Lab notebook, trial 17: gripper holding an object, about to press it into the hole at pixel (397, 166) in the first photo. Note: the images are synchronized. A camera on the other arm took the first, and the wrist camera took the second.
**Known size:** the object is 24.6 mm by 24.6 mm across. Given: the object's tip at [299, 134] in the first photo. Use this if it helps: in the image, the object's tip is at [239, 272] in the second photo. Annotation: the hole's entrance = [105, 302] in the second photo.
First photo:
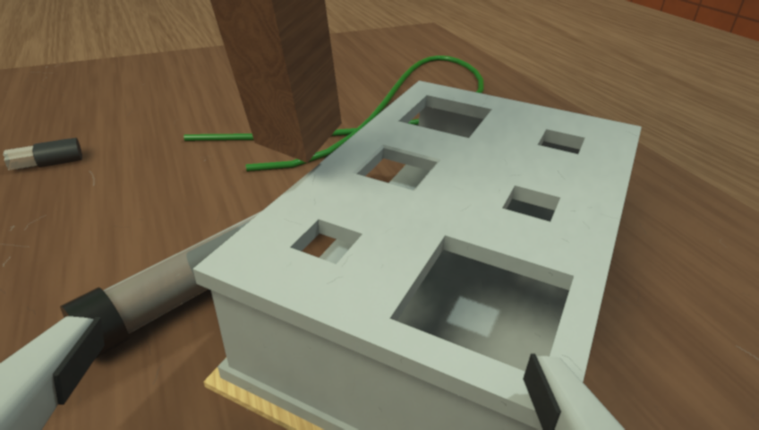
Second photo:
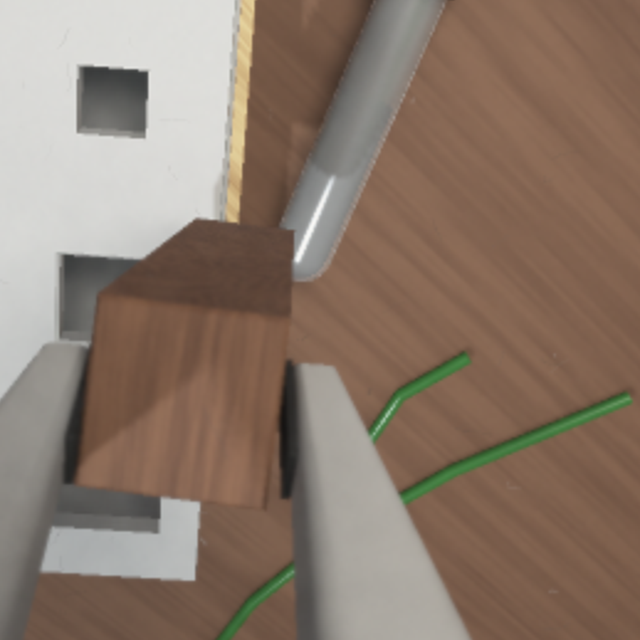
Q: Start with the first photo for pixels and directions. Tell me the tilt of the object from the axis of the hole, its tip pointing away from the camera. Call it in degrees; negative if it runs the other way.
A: 14
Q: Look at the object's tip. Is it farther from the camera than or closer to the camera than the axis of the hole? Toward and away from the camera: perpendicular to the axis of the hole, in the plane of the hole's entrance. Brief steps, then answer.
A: The first photo: tip at [299, 134], hole at [397, 166]
The second photo: tip at [239, 272], hole at [105, 302]
Let g be the gap along the axis, d the offset away from the first photo's camera, and s the offset to the right in the first photo
s ≈ -39.3 mm
In the first photo it looks 10.8 mm out along the axis: 0.86 g + 0.51 d + 0.05 s = 10.8
In the second photo it looks 27.6 mm across the axis (right is positive): 0.76 d - 0.66 s = 27.6
Solving: g = 13.5 mm, d = 2.2 mm
Final answer: Farther
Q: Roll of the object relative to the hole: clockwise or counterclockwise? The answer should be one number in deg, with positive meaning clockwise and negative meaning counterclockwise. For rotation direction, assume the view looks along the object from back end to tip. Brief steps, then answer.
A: Across its tip, its midline runs from [275, 125] to [324, 143]
Matched to the hole, that would run from [274, 126] to [324, 142]
So it's rolled about 2° clockwise
Final answer: 2
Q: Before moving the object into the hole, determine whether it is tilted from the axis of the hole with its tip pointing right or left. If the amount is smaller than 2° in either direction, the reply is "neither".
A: Right
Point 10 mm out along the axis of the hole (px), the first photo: [398, 144]
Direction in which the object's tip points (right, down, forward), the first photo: [0.05, 0.64, 0.77]
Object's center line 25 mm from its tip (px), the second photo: [231, 290]
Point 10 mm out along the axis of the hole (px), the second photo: [98, 319]
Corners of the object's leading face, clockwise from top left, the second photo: [198, 220], [292, 231], [280, 325], [187, 313]
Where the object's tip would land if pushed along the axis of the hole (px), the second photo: [241, 251]
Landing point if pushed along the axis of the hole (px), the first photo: [301, 164]
